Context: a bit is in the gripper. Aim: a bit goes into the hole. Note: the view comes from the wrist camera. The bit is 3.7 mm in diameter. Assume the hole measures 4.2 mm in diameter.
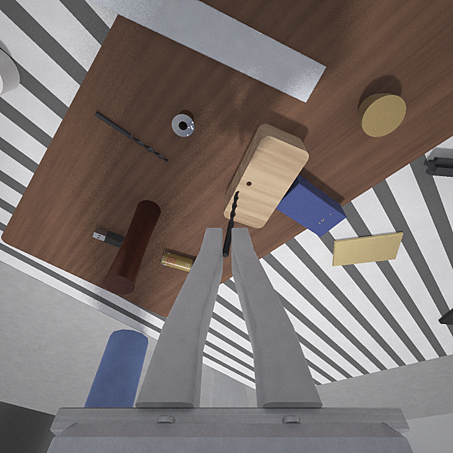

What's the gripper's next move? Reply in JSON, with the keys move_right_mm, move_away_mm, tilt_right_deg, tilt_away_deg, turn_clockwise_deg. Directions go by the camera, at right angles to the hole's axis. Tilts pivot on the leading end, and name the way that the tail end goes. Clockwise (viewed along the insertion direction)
{"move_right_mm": 9.1, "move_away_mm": 6.3, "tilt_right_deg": 7, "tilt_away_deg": 0, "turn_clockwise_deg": 0}
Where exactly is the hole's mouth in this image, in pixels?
[249, 183]
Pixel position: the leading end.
[237, 192]
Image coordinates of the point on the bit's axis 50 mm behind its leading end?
[227, 240]
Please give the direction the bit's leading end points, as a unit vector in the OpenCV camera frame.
[0.15, -0.65, 0.75]
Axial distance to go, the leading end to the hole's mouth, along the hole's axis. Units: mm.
20.9 mm
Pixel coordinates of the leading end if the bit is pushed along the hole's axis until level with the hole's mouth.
[237, 177]
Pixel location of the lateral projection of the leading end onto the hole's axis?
[250, 198]
